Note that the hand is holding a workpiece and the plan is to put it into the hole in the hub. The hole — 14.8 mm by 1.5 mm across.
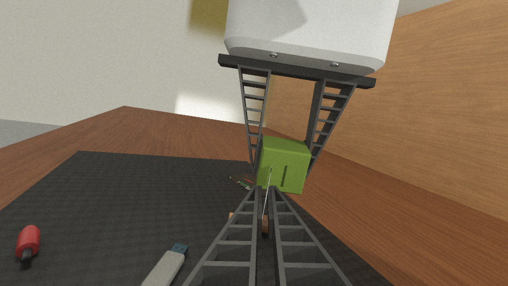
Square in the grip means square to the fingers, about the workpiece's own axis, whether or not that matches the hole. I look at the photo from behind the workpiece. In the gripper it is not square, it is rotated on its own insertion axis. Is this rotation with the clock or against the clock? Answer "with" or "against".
with
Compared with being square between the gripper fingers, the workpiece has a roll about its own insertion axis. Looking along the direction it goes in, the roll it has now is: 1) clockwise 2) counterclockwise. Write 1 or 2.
1
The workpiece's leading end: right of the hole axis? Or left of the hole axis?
Left
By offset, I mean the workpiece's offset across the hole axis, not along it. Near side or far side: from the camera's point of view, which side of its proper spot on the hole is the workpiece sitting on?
Near side
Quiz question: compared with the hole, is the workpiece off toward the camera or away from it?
Toward it
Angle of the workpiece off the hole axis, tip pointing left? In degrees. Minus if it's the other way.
-6
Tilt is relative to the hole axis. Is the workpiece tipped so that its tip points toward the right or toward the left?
Its tip points toward the right.
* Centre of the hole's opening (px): [283, 176]
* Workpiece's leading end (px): [269, 175]
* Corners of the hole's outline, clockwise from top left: [284, 165], [287, 166], [282, 187], [280, 187]
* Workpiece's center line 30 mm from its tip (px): [264, 203]
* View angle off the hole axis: 29°
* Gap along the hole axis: 0.7 mm
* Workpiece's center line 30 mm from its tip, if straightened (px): [272, 204]
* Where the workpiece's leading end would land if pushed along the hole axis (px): [269, 174]
